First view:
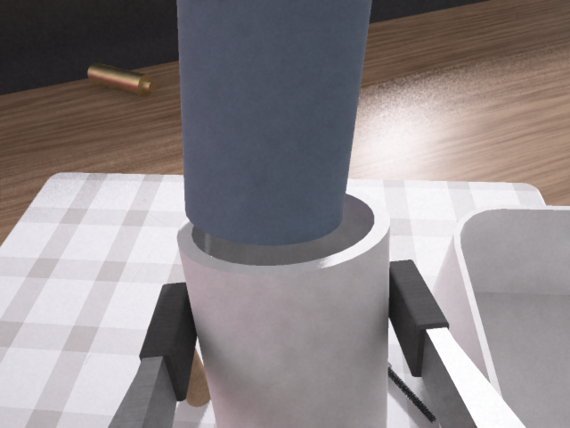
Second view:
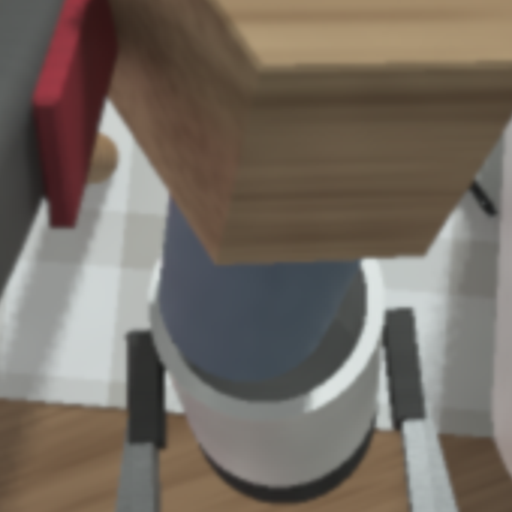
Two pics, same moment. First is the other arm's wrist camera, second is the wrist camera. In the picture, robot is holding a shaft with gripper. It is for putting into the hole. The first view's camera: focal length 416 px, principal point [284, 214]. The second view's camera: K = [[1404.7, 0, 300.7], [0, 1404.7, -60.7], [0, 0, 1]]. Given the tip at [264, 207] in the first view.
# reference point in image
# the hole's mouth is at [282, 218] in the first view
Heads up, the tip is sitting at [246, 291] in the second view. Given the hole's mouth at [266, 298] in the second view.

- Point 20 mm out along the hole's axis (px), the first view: [272, 114]
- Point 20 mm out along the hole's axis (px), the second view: [259, 260]
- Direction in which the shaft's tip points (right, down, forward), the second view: [-0.12, 0.50, 0.85]
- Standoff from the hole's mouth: 0.0024 m
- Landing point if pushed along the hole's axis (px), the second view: [247, 295]
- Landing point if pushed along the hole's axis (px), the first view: [266, 219]
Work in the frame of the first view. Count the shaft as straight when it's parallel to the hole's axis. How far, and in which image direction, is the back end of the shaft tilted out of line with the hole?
9° to the right
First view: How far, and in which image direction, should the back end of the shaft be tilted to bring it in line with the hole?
9° to the left
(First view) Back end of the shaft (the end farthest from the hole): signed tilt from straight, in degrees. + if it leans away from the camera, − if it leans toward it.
-2°
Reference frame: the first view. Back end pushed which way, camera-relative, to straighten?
Away from the camera.
